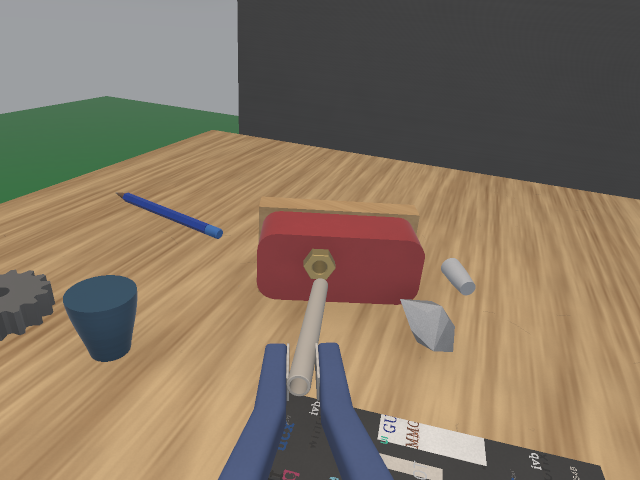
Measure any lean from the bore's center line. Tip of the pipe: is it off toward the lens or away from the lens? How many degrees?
Away from the lens, 11.6°
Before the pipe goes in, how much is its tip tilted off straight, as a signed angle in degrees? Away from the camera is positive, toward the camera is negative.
+11.6°
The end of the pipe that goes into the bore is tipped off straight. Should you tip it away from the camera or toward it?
toward
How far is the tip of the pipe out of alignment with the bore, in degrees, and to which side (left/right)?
5.4 degrees, right
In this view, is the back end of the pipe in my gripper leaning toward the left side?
Yes
